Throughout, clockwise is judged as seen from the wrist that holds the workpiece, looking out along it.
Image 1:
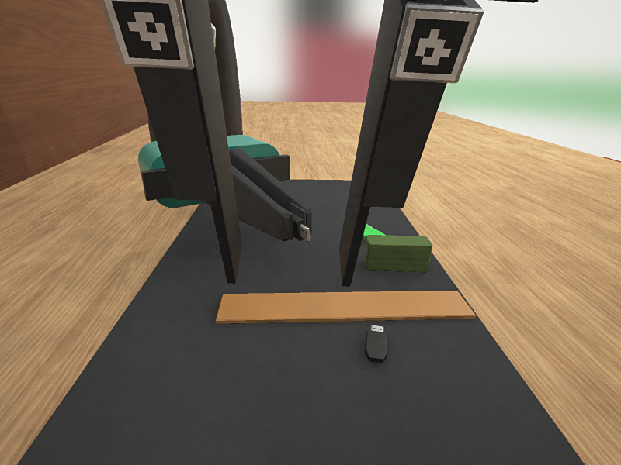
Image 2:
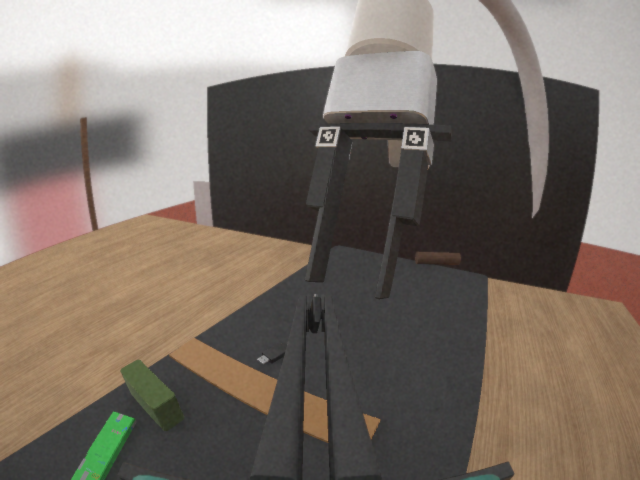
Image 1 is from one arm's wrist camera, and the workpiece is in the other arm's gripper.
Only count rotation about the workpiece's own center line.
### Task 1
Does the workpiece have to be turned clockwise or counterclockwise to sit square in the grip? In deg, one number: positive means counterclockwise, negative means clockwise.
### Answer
12
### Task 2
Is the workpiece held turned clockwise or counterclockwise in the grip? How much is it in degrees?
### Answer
clockwise, 12 degrees
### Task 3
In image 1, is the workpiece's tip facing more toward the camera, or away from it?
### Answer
toward
